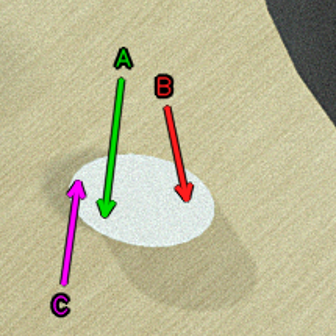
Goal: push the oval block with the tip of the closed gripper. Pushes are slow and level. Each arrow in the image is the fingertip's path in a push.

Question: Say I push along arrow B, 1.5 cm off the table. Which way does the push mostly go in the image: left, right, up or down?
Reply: down

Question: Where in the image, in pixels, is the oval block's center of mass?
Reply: (144, 199)

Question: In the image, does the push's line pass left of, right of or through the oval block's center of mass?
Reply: Right of it

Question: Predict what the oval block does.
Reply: It slides, and turns clockwise by about 35° (seen from above).
